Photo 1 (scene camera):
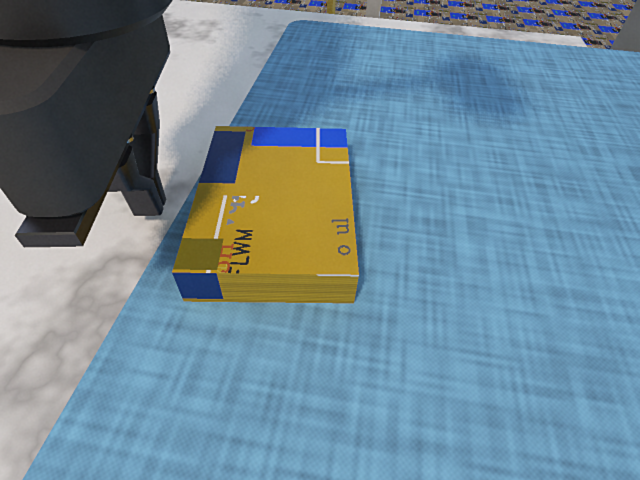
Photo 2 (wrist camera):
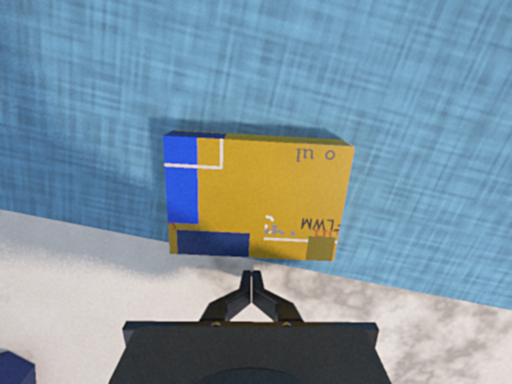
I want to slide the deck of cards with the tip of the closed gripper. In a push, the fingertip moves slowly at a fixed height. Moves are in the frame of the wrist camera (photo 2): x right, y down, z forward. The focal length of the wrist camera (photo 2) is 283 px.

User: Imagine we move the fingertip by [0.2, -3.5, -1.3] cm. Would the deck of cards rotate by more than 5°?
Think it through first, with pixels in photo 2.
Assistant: The push goes from [251, 278] to [254, 228].
In photo 2, it goes mostly up.
The center of mass is at [255, 197].
The push's line passes through the center of mass.
Pushing up, through the center of mass, slides it with almost no turn.
Answer: No.
